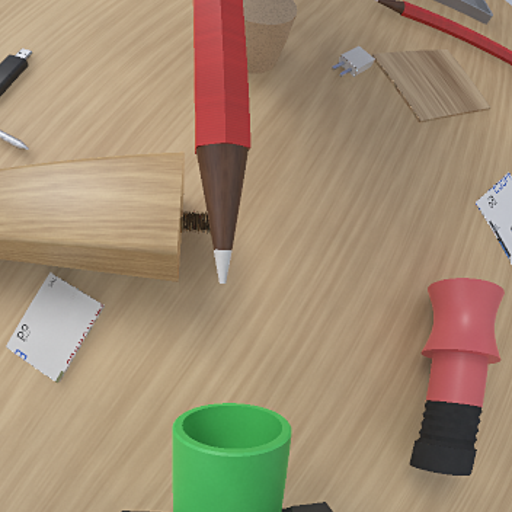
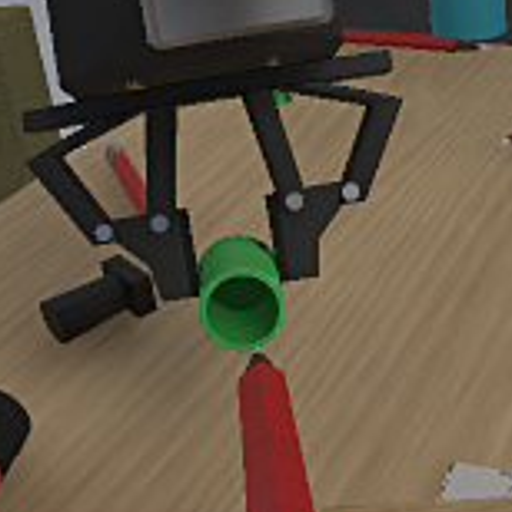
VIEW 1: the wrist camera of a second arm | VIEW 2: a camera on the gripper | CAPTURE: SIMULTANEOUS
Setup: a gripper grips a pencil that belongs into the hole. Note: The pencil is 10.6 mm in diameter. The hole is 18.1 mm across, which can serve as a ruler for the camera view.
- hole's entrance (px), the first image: (232, 424)
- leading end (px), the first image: (222, 283)
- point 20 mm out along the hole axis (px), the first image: (236, 315)
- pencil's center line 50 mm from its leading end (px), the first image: (218, 21)
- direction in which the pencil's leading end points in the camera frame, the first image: [0.00, 1.00, 0.10]
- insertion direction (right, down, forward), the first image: [0.00, 1.00, 0.10]
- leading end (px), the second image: (257, 349)
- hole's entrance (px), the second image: (242, 310)
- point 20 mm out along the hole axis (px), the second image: (245, 335)
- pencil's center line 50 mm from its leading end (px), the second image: (271, 445)
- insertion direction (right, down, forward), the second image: [-0.01, -0.23, 0.97]
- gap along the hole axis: 2.5 cm
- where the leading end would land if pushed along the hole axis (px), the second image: (252, 317)
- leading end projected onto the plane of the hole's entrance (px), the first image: (219, 420)
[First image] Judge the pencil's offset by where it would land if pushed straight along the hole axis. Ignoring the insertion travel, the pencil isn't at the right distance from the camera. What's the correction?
Bring it closer to the camera.
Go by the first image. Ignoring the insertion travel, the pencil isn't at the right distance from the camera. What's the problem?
It's too far from the camera.
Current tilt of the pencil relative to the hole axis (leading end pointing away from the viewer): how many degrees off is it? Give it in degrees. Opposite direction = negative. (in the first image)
0
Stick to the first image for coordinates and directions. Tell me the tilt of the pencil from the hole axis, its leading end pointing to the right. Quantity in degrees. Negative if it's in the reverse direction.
0
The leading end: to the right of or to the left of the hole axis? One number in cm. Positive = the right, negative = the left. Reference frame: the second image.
+0.2
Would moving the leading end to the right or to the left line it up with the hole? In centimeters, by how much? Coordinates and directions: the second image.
left, 0.2 cm
